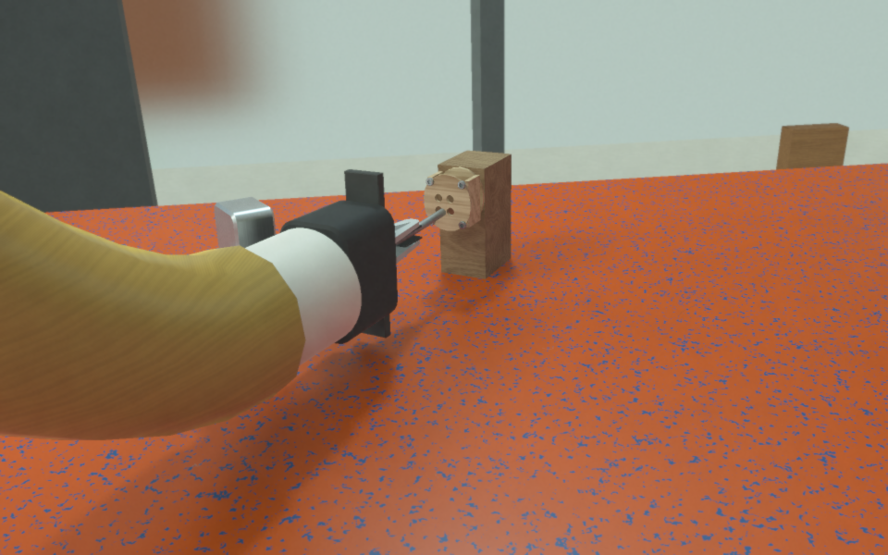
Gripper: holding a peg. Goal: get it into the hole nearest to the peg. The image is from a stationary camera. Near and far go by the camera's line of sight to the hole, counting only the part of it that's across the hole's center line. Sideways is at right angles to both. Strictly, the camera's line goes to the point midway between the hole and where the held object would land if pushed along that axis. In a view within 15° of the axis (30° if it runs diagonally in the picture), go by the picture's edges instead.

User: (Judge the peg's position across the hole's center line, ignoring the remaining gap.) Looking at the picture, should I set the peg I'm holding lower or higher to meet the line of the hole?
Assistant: lower
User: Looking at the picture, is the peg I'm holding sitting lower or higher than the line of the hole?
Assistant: higher
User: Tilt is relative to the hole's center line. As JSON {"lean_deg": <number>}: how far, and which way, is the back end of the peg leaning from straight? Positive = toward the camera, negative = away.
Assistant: {"lean_deg": -4}
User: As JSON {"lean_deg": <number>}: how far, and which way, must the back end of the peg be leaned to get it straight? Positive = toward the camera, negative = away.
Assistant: {"lean_deg": 4}
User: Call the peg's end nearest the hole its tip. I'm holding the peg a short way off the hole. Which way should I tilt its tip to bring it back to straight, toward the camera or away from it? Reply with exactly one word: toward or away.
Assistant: away
